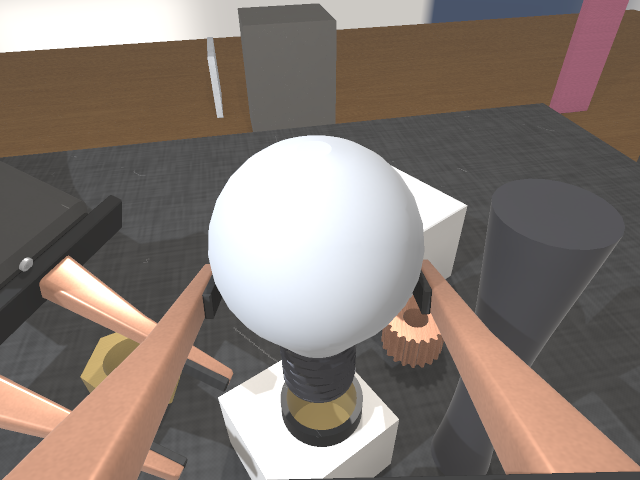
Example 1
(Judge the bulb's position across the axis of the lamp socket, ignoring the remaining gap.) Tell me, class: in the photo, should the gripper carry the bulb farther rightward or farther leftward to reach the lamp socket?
It should carry it farther rightward.

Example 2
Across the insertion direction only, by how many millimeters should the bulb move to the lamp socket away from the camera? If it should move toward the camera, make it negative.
+1.1 mm
